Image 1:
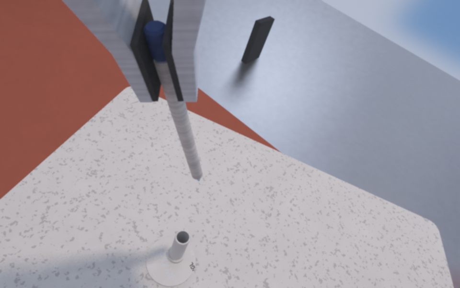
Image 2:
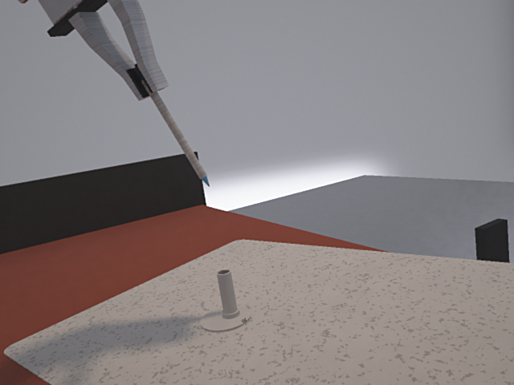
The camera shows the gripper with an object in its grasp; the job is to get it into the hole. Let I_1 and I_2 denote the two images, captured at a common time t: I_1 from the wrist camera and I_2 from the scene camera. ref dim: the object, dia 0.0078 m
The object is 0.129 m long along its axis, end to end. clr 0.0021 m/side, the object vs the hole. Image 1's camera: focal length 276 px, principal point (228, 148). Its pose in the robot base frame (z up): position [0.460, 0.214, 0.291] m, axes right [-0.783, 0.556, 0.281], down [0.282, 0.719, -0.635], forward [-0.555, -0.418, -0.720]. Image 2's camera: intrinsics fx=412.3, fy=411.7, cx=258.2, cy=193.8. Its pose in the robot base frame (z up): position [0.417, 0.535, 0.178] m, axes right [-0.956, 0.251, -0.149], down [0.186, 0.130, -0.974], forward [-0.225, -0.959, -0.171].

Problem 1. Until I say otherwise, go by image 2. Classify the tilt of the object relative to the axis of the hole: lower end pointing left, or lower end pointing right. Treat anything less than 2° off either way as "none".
Right

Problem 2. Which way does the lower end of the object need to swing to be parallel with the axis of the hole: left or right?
Left

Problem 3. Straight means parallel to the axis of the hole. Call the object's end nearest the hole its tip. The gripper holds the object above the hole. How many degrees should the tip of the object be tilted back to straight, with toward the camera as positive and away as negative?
+2°

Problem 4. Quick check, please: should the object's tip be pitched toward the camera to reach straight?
Yes

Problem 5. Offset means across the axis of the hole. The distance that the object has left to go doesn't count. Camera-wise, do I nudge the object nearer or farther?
nearer

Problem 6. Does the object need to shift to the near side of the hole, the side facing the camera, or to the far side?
near
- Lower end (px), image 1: (199, 180)
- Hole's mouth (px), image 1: (182, 237)
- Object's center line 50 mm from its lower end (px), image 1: (189, 146)
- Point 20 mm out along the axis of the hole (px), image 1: (186, 228)
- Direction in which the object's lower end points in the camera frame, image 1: [0.02, 0.50, 0.87]
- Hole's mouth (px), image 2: (223, 271)
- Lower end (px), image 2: (209, 186)
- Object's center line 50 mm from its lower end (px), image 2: (182, 142)
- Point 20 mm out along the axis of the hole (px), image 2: (220, 253)
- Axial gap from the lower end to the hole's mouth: 86.8 mm
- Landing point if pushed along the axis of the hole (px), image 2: (223, 269)
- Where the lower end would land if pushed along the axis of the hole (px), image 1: (180, 230)

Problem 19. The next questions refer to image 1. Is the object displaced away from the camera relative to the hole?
Yes

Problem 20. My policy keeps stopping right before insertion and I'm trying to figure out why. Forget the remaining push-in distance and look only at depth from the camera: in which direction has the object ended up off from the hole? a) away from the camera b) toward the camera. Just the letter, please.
a
